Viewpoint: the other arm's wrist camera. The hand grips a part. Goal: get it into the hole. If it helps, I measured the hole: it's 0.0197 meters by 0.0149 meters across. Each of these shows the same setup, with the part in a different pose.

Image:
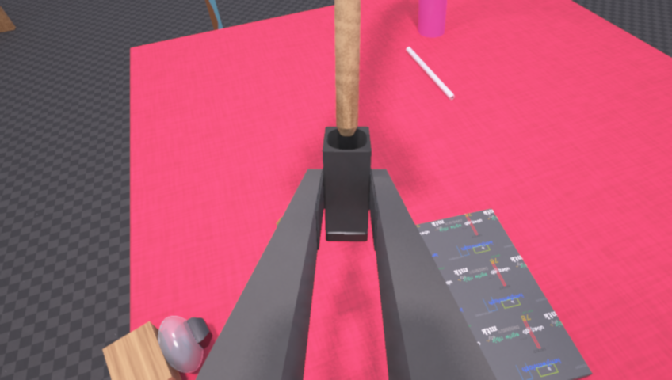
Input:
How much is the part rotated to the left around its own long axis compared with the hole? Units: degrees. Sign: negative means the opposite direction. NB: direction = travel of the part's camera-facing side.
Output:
0

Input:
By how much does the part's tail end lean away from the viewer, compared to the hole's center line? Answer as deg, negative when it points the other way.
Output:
0

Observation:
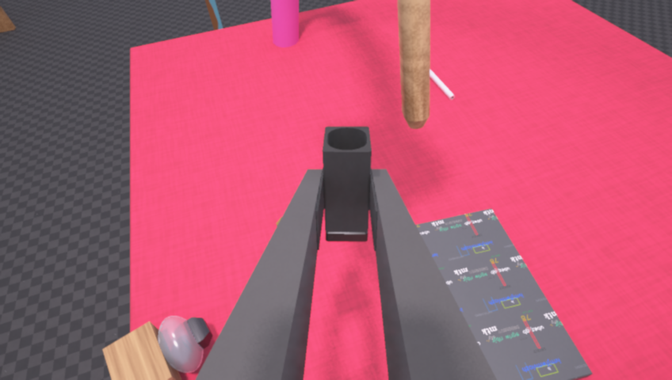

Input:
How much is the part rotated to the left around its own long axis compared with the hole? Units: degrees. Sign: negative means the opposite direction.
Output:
-1

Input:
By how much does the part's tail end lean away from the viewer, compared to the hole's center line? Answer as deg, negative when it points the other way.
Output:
-4

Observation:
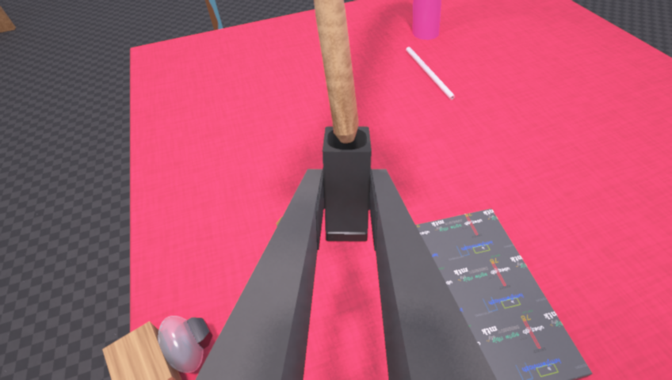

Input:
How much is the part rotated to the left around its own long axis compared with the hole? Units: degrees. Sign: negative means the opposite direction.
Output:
9

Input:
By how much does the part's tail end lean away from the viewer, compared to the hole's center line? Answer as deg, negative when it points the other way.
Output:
1

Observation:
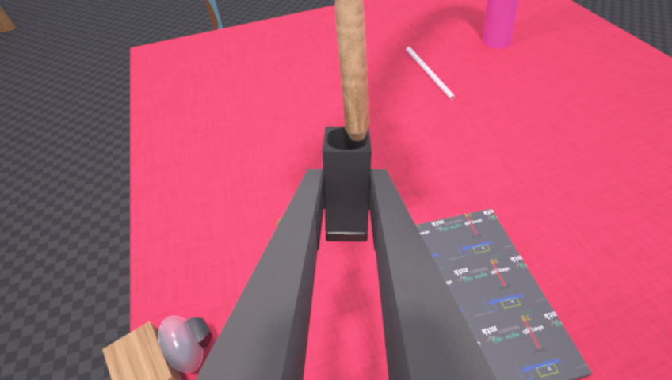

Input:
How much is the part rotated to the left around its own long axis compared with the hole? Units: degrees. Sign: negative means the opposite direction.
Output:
11
